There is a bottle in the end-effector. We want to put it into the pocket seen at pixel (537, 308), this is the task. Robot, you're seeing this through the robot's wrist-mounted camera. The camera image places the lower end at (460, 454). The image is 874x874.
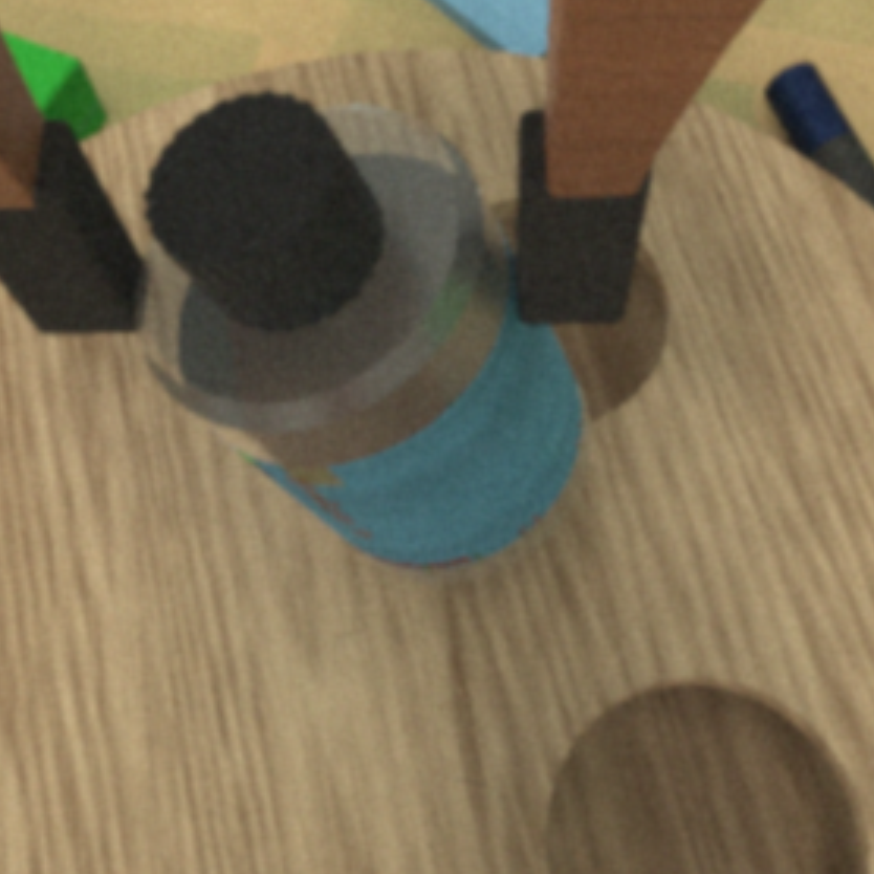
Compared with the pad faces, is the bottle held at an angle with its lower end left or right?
right
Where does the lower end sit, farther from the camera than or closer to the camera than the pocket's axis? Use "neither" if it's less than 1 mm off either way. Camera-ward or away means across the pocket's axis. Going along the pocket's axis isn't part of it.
closer
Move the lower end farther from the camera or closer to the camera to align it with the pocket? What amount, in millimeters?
farther, 24.1 mm
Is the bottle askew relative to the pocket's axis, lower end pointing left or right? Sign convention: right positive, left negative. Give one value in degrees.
15
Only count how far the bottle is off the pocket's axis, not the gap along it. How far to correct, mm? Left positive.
-10.7 mm
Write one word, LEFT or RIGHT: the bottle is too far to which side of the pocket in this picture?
LEFT
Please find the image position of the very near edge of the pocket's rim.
(540, 431)
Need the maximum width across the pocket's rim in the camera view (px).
266 px
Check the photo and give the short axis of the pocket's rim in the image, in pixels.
233 px
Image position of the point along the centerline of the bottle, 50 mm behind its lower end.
(306, 261)
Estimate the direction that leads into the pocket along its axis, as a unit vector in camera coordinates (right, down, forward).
[0.01, 0.42, 0.91]
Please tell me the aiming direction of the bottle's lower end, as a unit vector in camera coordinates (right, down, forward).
[0.27, 0.42, 0.87]
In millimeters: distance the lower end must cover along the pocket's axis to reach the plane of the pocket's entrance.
4.4 mm
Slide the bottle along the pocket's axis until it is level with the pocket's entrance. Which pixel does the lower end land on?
(461, 466)
